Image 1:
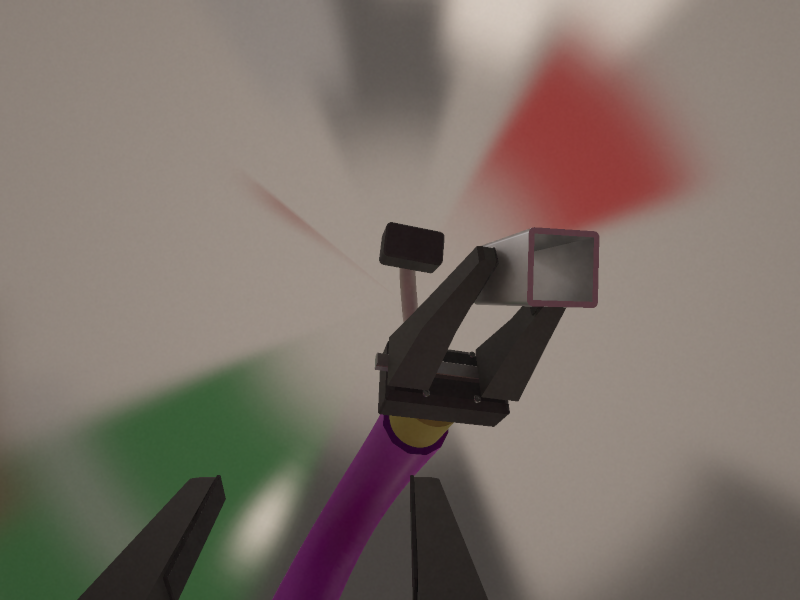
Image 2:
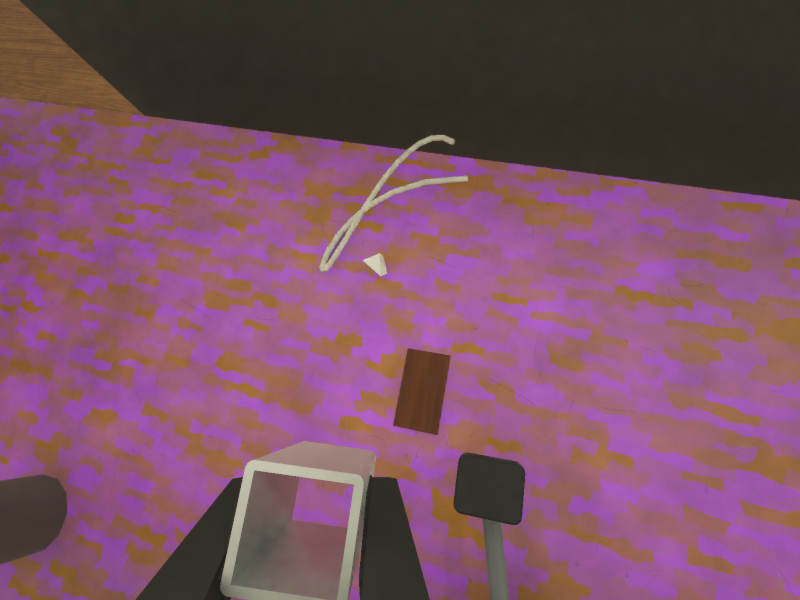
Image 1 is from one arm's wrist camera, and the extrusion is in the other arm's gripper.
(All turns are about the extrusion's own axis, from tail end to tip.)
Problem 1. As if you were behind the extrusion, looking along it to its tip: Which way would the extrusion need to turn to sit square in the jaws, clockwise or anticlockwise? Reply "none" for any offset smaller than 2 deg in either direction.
anticlockwise
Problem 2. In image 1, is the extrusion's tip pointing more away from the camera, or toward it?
toward
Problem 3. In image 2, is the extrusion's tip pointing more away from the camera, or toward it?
away
